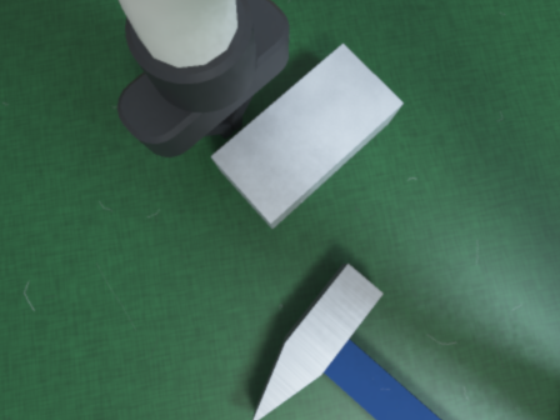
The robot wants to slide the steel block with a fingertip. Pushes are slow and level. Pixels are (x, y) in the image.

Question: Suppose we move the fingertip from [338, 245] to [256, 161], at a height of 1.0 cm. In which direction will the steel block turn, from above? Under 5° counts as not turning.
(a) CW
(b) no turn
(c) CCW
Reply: a
